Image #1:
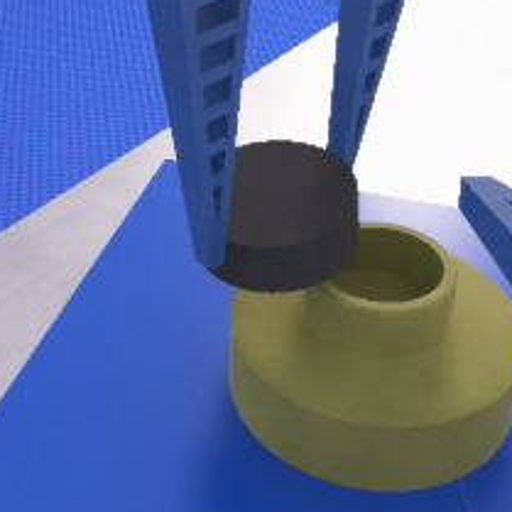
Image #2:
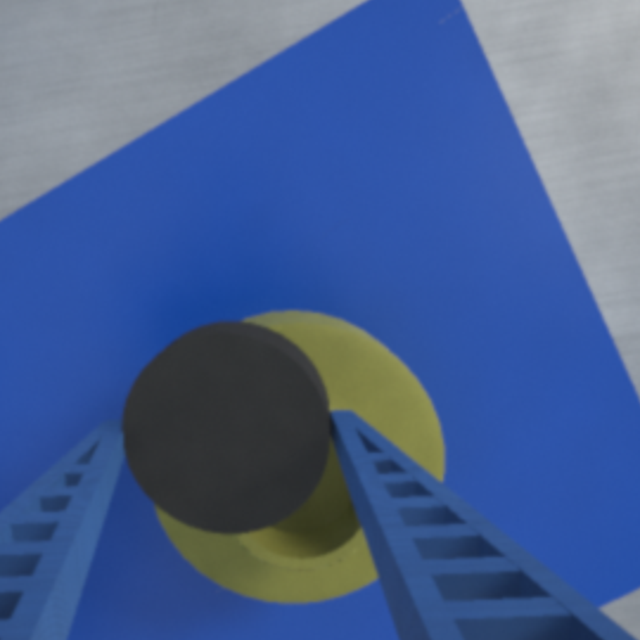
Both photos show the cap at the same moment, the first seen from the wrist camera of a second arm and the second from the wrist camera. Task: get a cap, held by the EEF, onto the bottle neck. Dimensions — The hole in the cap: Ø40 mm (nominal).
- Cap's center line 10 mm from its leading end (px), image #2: x=227, y=428
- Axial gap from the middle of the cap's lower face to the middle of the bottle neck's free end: 5.4 mm
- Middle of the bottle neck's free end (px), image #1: x=380, y=263
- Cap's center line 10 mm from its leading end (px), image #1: x=273, y=206
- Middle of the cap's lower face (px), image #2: x=233, y=415
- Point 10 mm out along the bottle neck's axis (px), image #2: x=307, y=514
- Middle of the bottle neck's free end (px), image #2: x=303, y=497
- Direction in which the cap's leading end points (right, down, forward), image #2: [0.13, -0.23, 0.96]
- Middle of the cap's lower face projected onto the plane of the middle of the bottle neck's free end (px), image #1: x=275, y=252
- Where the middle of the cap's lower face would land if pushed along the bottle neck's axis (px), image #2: x=233, y=409
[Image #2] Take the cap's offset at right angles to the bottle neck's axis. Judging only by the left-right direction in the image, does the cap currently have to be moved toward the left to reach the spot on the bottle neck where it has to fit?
No
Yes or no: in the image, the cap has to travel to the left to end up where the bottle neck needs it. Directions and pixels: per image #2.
No
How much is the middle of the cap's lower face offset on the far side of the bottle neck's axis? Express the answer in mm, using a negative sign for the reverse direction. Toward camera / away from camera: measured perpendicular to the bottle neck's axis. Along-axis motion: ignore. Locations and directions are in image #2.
-24.3
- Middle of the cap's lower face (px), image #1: x=276, y=235
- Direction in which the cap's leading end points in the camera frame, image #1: [0.11, 0.81, 0.58]
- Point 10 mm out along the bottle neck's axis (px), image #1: x=383, y=231
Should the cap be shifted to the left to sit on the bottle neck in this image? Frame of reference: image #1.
No
